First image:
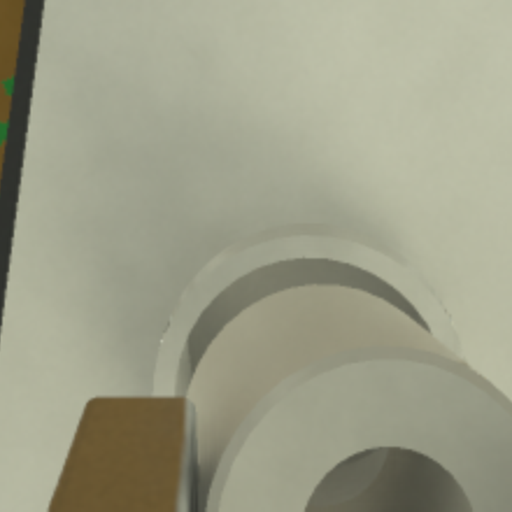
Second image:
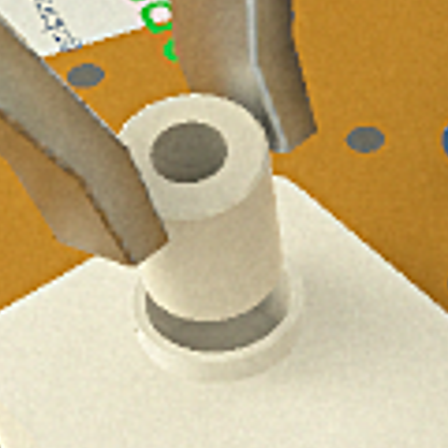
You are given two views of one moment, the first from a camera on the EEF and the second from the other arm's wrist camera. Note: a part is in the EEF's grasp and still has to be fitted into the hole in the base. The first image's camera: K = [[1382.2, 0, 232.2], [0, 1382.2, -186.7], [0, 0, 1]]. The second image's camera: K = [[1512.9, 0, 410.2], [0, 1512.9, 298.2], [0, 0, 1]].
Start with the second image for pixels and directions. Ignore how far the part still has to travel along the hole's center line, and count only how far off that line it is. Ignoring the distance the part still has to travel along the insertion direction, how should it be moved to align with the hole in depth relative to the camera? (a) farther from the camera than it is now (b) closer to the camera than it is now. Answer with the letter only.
a
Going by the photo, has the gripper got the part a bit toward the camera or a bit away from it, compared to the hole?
A bit toward the camera, 0.9 mm.
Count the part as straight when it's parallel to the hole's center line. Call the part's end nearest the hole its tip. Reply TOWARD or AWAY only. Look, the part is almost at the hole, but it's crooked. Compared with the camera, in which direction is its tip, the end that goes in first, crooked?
AWAY
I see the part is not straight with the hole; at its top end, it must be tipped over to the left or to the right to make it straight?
It must be tipped to the right.
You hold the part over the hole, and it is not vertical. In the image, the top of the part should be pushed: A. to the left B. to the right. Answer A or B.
B
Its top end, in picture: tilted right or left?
left
